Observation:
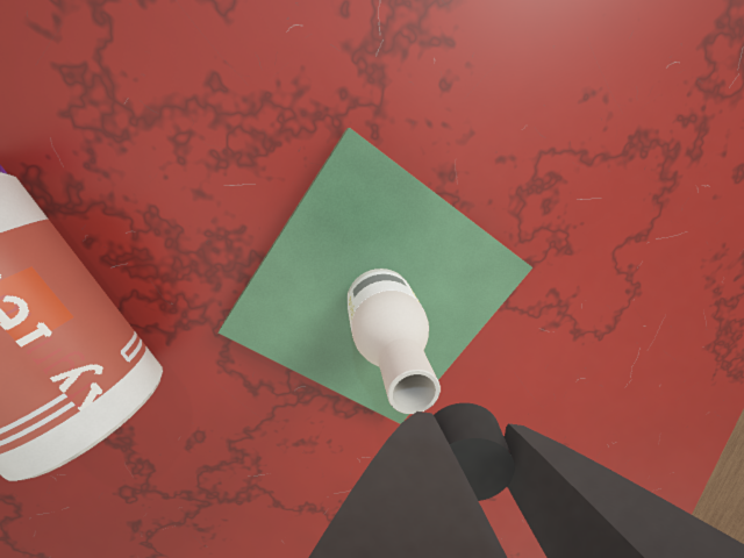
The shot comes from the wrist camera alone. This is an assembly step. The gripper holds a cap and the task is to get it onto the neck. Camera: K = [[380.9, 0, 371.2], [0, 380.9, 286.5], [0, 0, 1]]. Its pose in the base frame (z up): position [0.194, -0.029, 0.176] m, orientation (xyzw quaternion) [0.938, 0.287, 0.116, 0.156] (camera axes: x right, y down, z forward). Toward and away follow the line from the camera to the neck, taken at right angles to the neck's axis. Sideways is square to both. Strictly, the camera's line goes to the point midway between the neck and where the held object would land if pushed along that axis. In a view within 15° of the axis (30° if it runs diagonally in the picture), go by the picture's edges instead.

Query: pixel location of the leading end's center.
x=461, y=432

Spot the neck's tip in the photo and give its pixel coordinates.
x=414, y=392

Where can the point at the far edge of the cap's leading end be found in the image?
x=472, y=459

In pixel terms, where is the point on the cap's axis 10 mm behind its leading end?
x=469, y=459

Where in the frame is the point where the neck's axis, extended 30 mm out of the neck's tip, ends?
x=445, y=477

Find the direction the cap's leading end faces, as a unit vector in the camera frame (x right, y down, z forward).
[0.03, -0.35, 0.93]

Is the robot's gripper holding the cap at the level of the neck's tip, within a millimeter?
no

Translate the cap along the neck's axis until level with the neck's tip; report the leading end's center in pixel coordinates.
x=453, y=414

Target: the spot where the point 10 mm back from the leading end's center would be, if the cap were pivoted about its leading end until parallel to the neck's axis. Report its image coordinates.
x=475, y=459

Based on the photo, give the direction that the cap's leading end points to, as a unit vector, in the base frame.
[0.13, 0.08, -0.99]

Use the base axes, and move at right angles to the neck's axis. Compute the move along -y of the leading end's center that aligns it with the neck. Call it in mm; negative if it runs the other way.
-0.2

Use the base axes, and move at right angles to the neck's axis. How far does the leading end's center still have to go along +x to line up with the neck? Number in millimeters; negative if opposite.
-15.4

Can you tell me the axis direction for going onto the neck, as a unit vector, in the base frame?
[0.00, 0.00, -1.00]

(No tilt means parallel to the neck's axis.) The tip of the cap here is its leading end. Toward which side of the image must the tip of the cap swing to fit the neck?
Left

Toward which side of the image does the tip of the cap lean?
Right

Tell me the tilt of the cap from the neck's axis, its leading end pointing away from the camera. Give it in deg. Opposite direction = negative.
4

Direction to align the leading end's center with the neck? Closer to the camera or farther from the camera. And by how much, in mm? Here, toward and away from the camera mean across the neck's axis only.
13.2 mm closer

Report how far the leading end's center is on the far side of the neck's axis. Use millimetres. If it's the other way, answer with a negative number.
13.2
